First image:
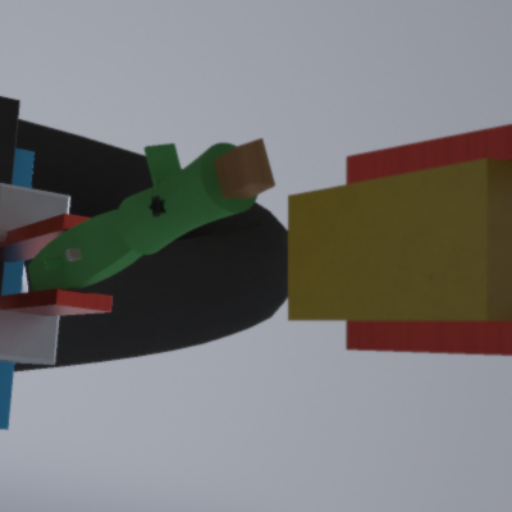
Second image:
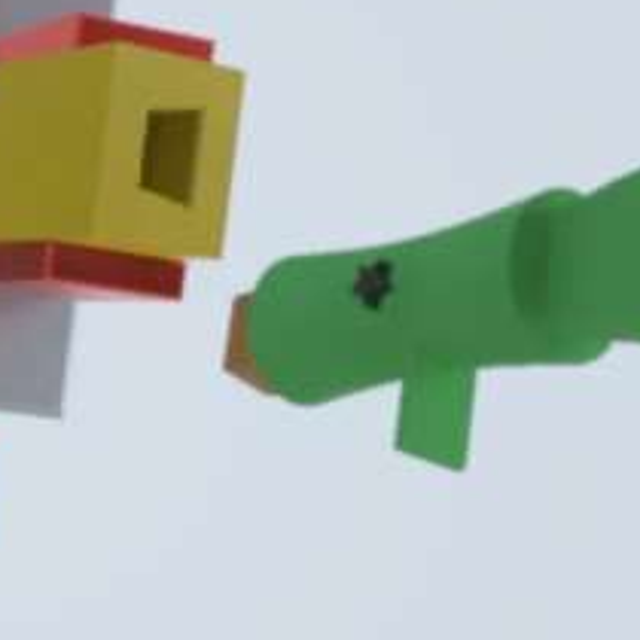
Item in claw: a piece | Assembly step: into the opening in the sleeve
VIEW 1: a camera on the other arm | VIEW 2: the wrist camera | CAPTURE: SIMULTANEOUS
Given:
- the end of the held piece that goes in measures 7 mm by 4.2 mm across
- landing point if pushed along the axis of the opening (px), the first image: (330, 144)
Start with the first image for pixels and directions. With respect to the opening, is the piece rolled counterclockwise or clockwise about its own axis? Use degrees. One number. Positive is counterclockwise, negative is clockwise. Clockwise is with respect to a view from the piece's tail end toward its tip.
-9
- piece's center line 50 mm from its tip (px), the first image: (84, 255)
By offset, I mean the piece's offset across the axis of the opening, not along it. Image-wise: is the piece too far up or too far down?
Too far up
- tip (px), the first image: (257, 162)
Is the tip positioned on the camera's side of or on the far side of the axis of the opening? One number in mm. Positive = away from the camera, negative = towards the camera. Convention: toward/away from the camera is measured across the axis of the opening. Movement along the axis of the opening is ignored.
+3.3
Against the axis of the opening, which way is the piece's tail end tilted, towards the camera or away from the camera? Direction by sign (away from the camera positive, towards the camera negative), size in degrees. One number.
+1
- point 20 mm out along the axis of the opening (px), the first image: (214, 268)
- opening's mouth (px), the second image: (170, 152)
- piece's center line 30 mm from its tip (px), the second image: (580, 273)
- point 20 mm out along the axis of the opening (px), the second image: (332, 138)
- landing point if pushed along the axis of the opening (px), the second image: (155, 335)
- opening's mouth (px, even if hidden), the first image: (325, 259)
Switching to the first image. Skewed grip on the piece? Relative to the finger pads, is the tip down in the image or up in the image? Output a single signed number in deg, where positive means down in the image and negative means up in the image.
-9
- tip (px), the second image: (249, 342)
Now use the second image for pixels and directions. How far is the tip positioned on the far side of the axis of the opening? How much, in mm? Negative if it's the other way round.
-1.5
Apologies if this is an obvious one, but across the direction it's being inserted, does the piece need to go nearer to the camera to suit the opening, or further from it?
further
